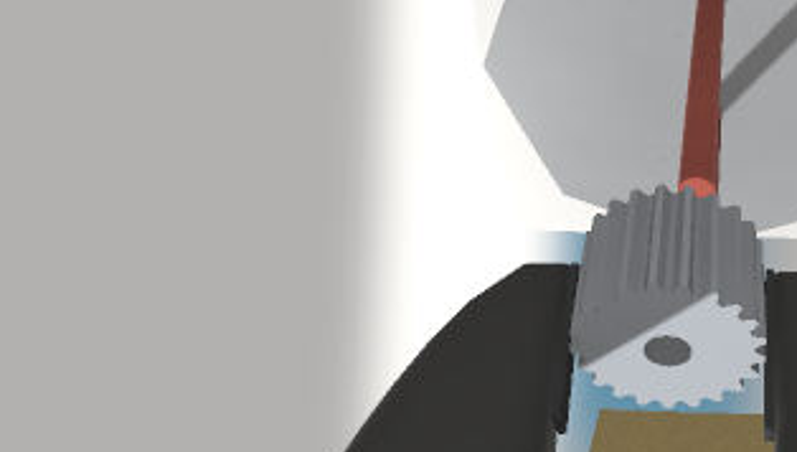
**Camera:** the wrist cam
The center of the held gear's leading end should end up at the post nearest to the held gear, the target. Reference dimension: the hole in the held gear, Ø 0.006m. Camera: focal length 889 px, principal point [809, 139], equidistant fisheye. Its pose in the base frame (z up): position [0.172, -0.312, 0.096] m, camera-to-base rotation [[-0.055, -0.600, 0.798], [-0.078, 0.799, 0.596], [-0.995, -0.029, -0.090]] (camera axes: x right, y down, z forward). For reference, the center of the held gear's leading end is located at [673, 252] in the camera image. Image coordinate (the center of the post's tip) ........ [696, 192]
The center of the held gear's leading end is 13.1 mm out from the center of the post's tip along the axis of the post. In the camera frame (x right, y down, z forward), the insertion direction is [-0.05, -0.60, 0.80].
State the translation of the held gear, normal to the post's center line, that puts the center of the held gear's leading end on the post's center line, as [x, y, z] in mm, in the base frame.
[0.0, 0.3, -2.6]
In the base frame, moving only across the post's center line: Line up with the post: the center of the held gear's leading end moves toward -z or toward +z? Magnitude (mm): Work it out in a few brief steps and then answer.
Move to the right ≈ 2.6 mm, along [0.00, 0.07, -1.00]
Move further from the camera ≈ 0.1 mm, along [0.00, 1.00, 0.07]
z: 2.6 × -1.0 + 0.1 × 0.07 = -2.6 mm
Answer: -z, 2.6 mm
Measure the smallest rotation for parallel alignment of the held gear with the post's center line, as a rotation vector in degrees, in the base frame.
[0, 1, 1]
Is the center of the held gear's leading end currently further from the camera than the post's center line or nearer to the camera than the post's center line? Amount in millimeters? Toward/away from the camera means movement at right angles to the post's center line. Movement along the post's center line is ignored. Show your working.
Leading end at [673, 252], post at [696, 192]
Gap along the axis ≈ 13.1 mm
Pushed straight on, it lands at [679, 190]
Its miss has a component of 0.6 px nearer to the camera
Scale that way ≈ 5.16 px/mm
Offset = 0.6 / 5.16 = 0.1 mm
Answer: nearer, 0.1 mm
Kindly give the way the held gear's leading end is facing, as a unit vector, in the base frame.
[1.00, -0.01, 0.01]
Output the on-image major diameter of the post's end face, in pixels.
38 px
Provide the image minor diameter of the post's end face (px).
29 px
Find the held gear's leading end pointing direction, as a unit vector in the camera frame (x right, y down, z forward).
[-0.07, -0.61, 0.79]
